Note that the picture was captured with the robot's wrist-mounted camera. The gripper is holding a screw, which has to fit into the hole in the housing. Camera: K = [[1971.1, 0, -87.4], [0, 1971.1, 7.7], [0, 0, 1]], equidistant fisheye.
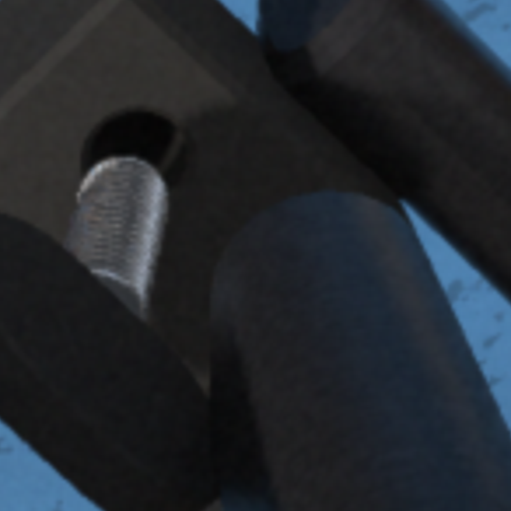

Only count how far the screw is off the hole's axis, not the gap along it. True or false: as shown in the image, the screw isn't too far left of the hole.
False
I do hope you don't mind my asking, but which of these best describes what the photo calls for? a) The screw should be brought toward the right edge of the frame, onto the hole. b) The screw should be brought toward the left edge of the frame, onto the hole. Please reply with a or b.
a
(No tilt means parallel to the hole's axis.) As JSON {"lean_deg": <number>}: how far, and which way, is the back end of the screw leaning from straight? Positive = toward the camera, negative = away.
{"lean_deg": 2}
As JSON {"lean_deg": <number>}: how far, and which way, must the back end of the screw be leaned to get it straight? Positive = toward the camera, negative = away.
{"lean_deg": -2}
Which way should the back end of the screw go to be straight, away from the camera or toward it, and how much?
Away from the camera, 2 degrees.
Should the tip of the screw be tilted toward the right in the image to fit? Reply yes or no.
no
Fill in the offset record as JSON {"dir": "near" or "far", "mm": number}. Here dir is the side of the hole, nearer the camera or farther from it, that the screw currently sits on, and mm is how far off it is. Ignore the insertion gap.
{"dir": "far", "mm": 1.3}
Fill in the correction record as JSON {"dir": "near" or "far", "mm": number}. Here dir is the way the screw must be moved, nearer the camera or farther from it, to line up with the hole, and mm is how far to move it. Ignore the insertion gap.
{"dir": "near", "mm": 1.3}
